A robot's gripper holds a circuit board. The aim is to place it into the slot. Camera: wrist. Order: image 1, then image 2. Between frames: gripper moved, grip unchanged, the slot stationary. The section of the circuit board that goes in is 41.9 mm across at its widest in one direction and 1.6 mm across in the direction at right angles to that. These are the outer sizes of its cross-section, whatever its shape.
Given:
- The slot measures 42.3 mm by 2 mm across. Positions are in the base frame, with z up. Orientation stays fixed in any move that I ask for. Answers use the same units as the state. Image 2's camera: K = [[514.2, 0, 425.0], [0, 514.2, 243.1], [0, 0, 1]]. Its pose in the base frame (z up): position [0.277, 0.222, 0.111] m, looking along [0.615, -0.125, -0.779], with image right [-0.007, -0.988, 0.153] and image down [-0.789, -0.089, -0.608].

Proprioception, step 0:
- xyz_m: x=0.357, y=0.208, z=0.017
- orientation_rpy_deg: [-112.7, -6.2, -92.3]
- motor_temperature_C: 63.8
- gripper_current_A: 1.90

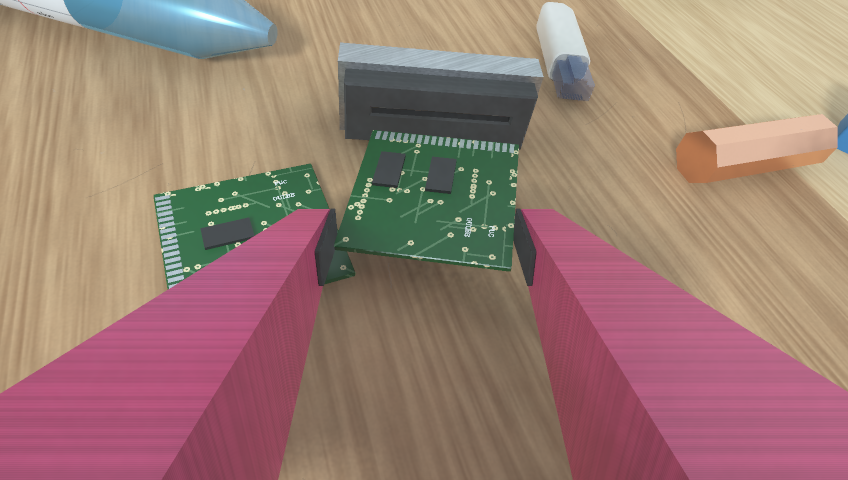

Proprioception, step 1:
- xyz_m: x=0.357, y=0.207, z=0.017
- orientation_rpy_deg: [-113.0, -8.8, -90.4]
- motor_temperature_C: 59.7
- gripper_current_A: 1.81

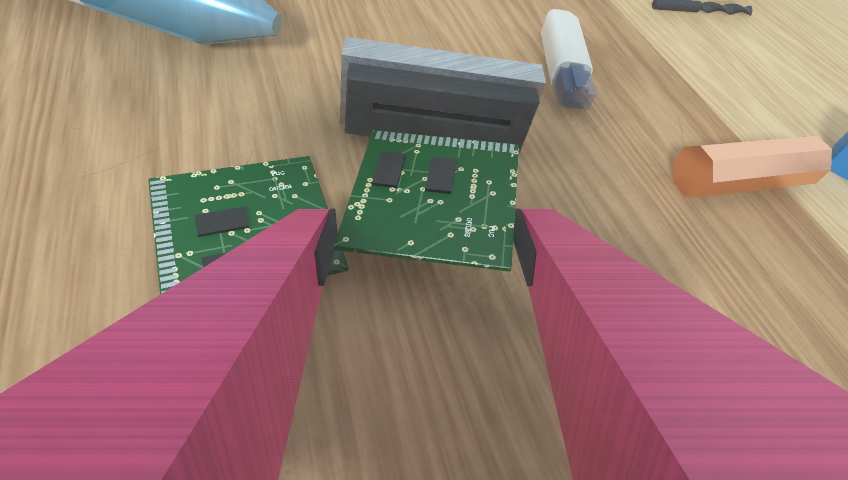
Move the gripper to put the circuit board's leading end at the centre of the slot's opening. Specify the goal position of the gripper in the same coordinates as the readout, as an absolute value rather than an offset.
x=0.369, y=0.207, z=0.015
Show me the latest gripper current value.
1.81 A
